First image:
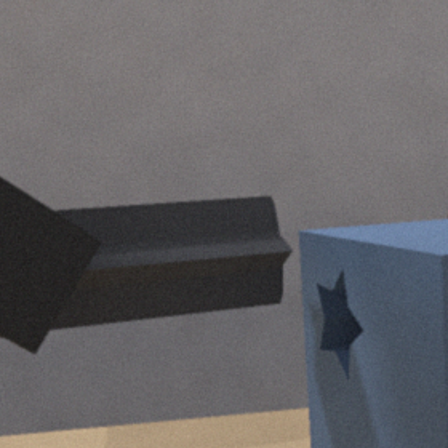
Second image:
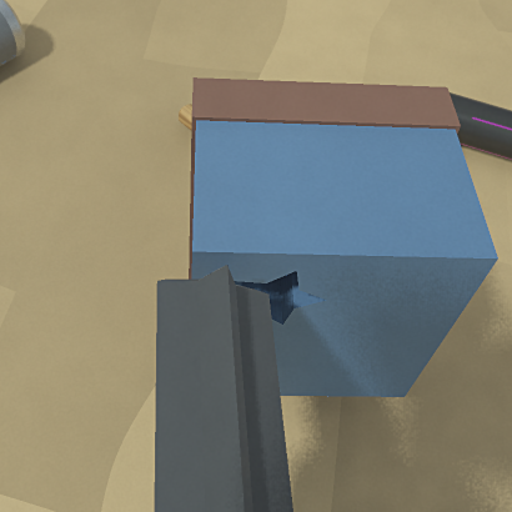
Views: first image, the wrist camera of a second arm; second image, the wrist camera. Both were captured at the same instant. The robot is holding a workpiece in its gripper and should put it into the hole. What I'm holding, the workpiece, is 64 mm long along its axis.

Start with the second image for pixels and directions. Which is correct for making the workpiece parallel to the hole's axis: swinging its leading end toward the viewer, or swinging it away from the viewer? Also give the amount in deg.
Away, 0.4°
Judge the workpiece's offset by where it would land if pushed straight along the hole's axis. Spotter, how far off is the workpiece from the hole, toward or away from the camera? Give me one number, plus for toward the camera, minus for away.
+15 mm
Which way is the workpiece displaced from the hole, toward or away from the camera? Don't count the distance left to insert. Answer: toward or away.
toward
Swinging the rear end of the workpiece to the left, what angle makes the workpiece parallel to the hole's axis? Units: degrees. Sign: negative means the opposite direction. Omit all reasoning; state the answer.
2.7
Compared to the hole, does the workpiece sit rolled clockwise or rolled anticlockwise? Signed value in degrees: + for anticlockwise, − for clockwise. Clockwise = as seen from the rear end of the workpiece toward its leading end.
3.3
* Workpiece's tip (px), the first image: (272, 249)
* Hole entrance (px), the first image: (337, 322)
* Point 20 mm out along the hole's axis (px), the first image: (238, 334)
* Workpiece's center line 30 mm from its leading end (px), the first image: (122, 263)
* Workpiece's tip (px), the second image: (208, 292)
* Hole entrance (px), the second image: (272, 299)
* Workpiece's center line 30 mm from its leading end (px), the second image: (216, 463)
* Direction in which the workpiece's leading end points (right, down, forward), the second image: [-0.06, -0.78, 0.63]
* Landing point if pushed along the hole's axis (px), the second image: (209, 260)
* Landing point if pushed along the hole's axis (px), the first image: (305, 246)
